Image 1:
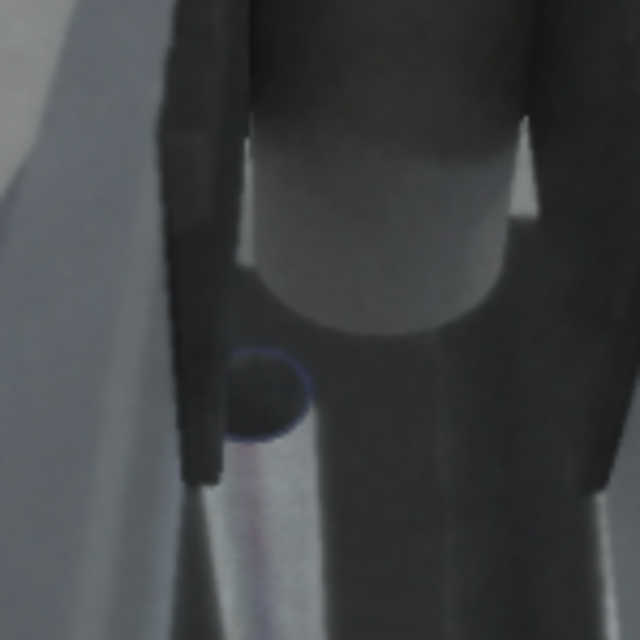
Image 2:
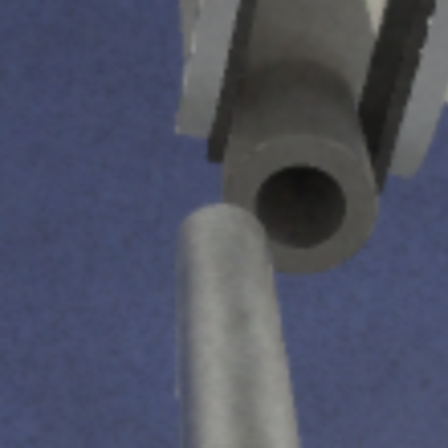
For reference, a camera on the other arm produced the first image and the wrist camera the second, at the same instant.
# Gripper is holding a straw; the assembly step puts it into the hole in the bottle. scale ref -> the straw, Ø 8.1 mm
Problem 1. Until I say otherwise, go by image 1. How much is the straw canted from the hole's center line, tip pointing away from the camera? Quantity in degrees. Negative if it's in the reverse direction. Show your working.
Tip at (251,394)
20 mm back along its center line: (267,559)
If it were straight, that would be at (252,564)
The difference has a component of 5.7 px away from the camera
At about 10.91 px/mm, that's 5.7 / 10.91 = 0.5 mm
Its back end leans asin(0.5 / 20) = 1° that way, so its tip points toward the camera
So: -1

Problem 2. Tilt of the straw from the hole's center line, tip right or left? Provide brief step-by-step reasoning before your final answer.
Tip at (251,394)
20 mm back along its center line: (267,559)
If it were straight, that would be at (252,564)
The difference has a component of 14.4 px right
At about 13.39 px/mm, that's 14.4 / 13.39 = 1.1 mm
Its back end leans asin(1.1 / 20) = 3° that way, so its tip points left
So: Left
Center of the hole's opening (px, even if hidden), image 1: (377,247)
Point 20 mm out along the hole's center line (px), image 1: (361,456)
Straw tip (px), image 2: (221,246)
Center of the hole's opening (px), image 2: (300,207)
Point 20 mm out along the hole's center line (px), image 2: (309,293)
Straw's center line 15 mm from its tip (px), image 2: (228,326)
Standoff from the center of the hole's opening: 13.6 mm
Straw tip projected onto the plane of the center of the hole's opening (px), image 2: (222,191)
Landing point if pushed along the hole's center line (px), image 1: (250,244)
